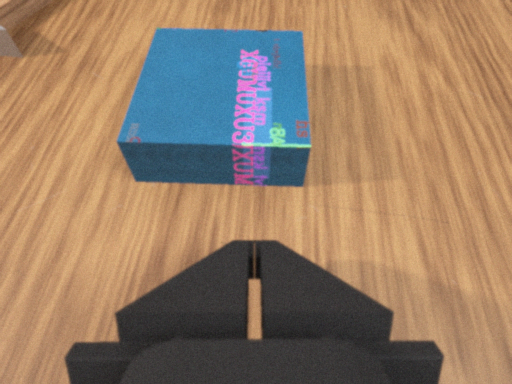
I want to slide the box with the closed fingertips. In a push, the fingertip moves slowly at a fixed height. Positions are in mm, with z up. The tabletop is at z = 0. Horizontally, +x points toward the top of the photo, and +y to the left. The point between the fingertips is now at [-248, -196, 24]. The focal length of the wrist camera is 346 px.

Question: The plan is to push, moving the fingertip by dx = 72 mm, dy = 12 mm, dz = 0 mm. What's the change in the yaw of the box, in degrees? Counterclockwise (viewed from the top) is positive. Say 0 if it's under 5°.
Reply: 0
